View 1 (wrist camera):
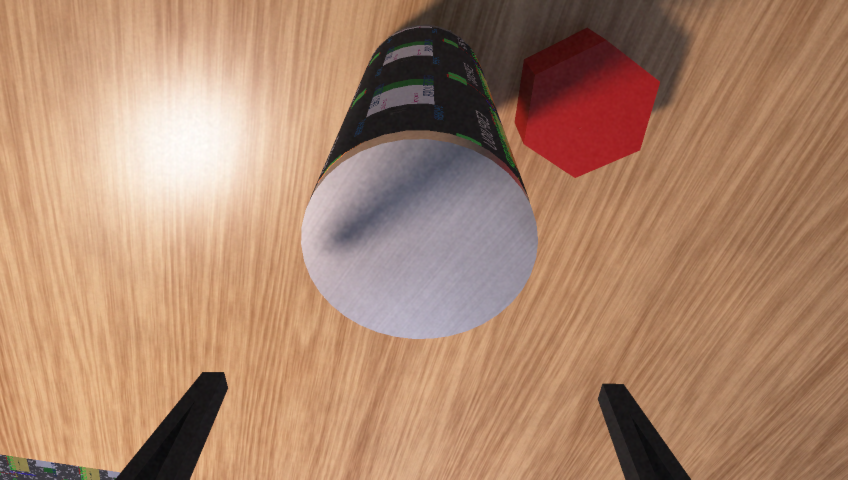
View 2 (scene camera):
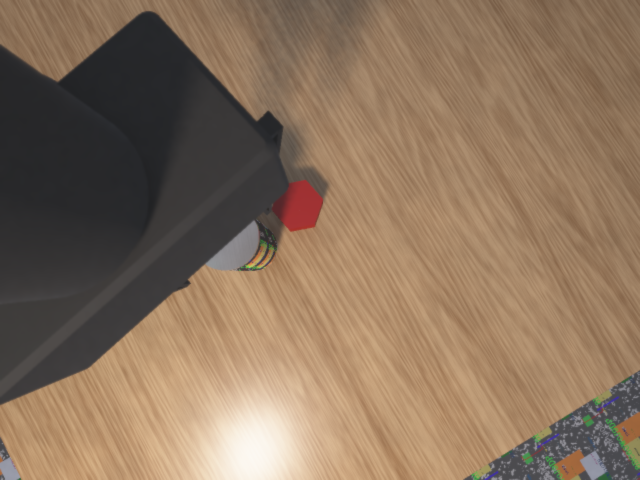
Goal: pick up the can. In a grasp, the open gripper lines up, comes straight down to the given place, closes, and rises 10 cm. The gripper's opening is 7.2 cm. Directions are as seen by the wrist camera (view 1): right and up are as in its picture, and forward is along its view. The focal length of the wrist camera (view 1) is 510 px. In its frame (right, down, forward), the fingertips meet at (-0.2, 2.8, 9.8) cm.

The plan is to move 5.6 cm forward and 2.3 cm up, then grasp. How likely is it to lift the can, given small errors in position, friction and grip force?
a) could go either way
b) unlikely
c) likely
b

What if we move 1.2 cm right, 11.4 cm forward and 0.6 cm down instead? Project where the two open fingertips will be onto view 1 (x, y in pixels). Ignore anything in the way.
(360, 320) and (533, 325)

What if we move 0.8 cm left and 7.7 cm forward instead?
(290, 318) and (500, 325)

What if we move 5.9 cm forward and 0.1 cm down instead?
(300, 329) and (533, 336)

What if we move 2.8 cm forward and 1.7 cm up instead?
(270, 281) and (560, 290)

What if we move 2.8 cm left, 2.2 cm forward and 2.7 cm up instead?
(143, 241) and (447, 251)
